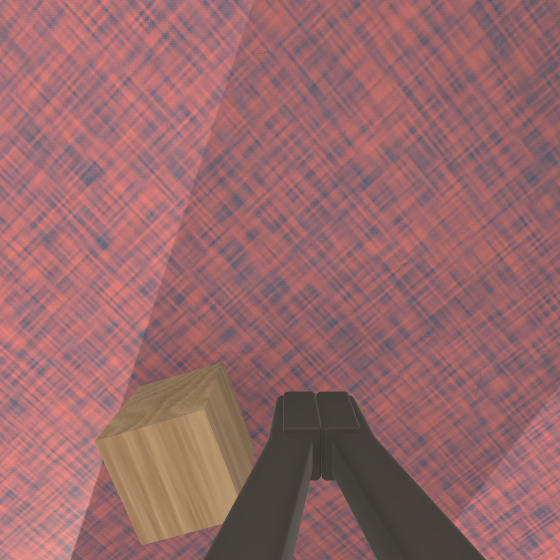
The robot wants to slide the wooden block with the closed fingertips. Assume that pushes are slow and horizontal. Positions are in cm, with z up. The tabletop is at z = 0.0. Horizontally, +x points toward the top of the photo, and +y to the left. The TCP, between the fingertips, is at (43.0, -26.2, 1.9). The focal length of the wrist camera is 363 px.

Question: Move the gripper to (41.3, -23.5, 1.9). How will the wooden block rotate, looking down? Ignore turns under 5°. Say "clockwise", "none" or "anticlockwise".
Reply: clockwise

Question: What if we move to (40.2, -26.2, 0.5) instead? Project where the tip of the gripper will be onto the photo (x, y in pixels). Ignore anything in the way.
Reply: (310, 463)
